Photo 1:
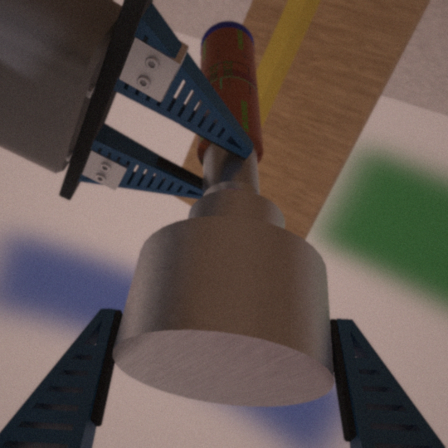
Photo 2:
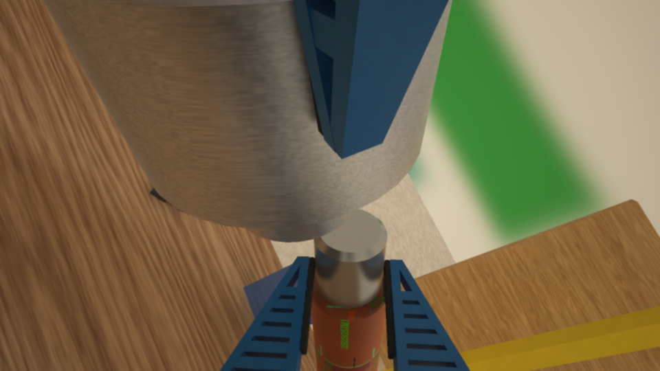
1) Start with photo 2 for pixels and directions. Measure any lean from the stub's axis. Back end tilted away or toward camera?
toward
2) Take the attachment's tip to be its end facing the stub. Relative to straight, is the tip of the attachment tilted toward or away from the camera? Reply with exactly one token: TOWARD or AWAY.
AWAY
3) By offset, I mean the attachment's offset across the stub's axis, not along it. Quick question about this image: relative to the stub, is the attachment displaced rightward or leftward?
It's displaced leftward.
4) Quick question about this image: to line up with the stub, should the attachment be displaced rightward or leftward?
It should be displaced rightward.
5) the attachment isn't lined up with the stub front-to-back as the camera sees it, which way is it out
forward, toward the camera
